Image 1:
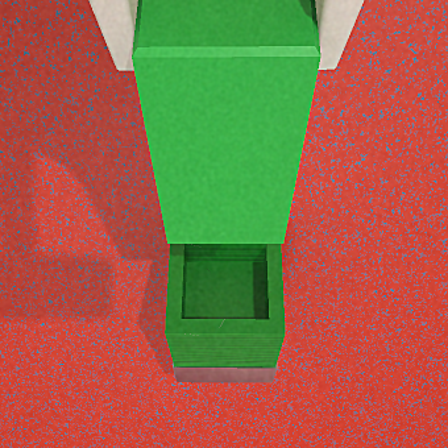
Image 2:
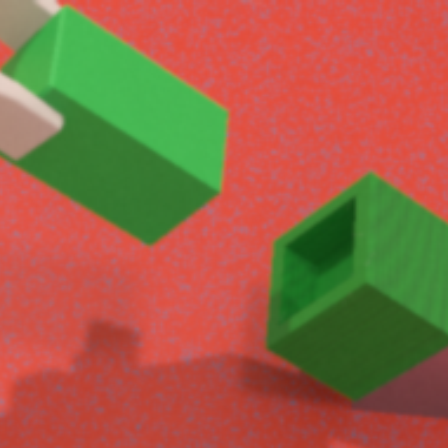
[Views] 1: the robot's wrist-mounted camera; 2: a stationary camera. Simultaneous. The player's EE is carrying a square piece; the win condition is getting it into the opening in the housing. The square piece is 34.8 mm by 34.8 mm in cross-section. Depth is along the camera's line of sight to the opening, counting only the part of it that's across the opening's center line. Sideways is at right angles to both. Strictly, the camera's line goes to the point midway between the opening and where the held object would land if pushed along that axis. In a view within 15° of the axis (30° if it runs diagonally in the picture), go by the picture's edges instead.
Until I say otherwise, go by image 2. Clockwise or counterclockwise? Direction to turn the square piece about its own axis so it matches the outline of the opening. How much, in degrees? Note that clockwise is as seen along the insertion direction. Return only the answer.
0 degrees
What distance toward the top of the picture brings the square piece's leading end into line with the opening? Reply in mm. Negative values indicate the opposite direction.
0.0
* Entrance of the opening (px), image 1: [225, 280]
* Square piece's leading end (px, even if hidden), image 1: [225, 198]
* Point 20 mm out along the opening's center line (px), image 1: [225, 255]
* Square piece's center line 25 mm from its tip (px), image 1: [225, 141]
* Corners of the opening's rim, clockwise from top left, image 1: [184, 243], [266, 243], [269, 319], [181, 318]
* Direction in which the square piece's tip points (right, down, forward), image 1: [0.02, 0.40, 0.91]
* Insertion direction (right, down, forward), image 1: [0.01, 0.41, 0.91]
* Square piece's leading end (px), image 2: [191, 181]
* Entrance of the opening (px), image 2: [317, 260]
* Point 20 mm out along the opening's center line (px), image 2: [272, 232]
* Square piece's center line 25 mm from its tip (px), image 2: [130, 142]
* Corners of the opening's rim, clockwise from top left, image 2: [284, 245], [356, 194], [353, 276], [278, 325]
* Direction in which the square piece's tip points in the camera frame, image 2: [0.80, 0.39, 0.45]
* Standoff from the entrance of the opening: 54.8 mm
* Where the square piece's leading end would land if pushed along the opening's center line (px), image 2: [317, 260]
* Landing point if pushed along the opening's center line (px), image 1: [225, 280]
